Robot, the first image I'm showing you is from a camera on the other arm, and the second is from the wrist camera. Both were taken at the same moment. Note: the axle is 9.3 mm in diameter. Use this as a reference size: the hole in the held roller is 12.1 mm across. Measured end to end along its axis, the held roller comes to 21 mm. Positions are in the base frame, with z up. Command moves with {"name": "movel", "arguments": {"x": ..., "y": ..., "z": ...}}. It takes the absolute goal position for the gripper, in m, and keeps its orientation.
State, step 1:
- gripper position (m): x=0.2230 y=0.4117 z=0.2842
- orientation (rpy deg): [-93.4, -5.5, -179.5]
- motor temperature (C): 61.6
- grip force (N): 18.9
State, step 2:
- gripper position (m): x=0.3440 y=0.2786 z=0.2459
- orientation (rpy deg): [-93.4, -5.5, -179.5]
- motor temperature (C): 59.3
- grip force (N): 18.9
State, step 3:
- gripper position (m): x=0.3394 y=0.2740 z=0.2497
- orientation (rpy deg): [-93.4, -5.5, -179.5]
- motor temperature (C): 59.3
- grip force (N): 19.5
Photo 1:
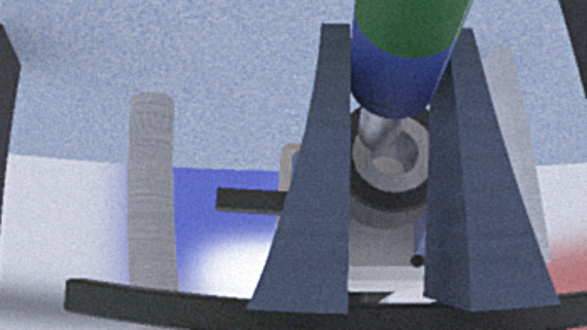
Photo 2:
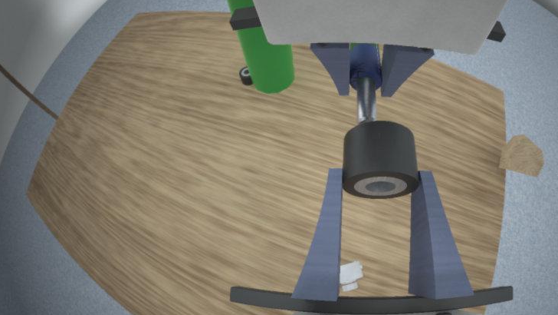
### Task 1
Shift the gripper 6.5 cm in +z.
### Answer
{"name": "movel", "arguments": {"x": 0.3394, "y": 0.2740, "z": 0.3147}}
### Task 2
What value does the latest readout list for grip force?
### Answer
19.5 N
